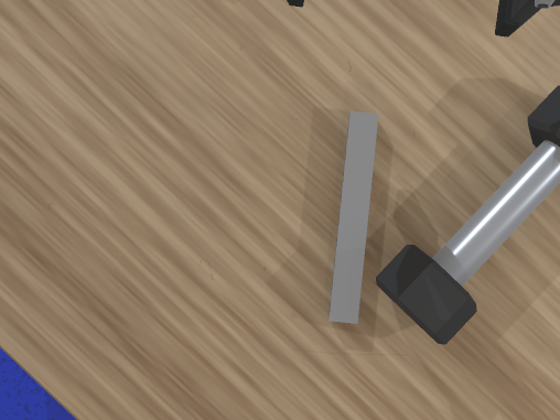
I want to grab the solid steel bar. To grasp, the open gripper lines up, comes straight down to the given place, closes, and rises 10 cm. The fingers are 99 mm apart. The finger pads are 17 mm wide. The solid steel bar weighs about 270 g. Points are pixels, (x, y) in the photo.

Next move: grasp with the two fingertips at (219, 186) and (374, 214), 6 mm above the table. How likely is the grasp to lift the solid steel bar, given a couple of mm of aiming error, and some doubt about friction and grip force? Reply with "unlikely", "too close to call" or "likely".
likely
